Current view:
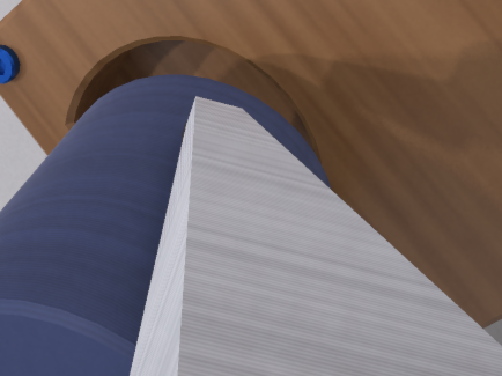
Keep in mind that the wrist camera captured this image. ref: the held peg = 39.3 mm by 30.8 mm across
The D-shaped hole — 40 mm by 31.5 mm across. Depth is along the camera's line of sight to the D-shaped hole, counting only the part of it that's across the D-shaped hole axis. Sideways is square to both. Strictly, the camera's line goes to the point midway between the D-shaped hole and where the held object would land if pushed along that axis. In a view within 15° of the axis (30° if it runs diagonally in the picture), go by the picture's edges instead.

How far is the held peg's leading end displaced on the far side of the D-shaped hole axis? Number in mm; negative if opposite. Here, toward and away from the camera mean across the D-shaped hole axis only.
-3.6
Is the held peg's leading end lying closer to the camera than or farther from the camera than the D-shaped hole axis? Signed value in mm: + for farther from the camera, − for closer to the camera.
-3.6
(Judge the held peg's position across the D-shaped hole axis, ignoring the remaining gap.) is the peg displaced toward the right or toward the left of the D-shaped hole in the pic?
toward the right
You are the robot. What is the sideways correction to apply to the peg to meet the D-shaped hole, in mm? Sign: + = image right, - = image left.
-3.8 mm
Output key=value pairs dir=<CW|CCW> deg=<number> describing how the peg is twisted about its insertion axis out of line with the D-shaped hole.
dir=CCW deg=30
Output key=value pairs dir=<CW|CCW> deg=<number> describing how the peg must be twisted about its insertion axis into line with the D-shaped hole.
dir=CW deg=30
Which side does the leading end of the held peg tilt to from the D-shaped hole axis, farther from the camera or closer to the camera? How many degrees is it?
1° closer
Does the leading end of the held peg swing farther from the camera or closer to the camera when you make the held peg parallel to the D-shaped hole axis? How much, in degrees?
1° farther
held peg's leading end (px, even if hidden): (195, 203)
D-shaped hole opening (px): (186, 169)
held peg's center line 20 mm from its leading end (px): (147, 294)
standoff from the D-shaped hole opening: 10.3 mm
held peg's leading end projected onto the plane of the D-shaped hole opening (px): (219, 170)
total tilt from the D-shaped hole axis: 6°
